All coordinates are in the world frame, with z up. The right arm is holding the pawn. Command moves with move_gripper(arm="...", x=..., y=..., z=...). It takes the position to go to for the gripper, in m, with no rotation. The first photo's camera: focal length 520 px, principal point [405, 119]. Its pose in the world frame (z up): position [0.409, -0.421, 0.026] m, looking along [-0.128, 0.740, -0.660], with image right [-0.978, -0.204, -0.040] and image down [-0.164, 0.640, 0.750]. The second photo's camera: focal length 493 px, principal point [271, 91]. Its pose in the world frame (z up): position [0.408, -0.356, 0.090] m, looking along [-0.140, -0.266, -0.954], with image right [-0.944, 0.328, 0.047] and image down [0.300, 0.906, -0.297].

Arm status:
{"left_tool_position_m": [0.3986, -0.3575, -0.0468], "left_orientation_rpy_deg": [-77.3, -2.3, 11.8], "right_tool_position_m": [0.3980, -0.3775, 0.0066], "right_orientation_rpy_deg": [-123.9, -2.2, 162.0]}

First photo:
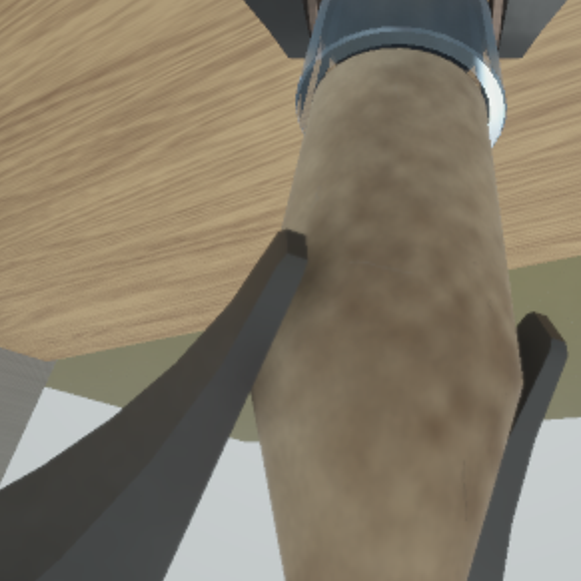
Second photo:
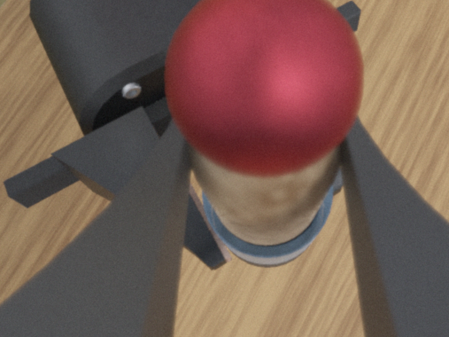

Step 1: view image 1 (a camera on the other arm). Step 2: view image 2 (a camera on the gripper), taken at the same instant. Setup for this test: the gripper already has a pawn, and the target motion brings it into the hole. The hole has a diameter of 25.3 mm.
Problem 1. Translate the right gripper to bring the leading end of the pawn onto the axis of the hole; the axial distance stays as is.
move_gripper(arm="right", x=0.3977, y=-0.3774, z=0.0066)
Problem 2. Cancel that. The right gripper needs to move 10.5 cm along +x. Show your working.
Now at [0.3980, -0.3775, 0.0066]
Move by [0.1050, 0.0000, 0.0000]
x: 0.3980 + 0.1050 = 0.5030
y: -0.3775 + 0.0000 = -0.3775
z: 0.0066 + 0.0000 = 0.0066
Final answer: move_gripper(arm="right", x=0.5030, y=-0.3775, z=0.0066)
